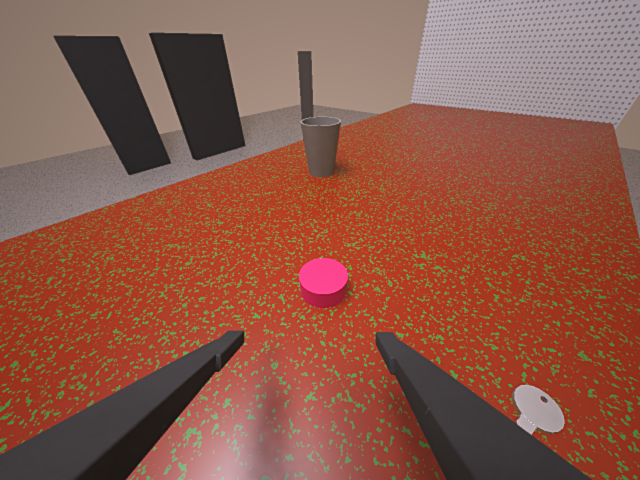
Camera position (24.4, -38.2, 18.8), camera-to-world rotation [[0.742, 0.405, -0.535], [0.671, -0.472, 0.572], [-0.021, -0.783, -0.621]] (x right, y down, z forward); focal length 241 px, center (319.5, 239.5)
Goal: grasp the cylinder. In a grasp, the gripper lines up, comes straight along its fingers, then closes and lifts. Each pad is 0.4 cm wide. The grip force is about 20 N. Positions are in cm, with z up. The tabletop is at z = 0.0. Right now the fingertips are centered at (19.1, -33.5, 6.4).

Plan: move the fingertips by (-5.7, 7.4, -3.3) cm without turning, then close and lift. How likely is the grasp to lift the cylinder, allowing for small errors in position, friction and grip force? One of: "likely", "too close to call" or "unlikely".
unlikely

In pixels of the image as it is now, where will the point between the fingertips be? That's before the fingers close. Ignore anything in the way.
(322, 263)

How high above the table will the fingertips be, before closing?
3.0 cm
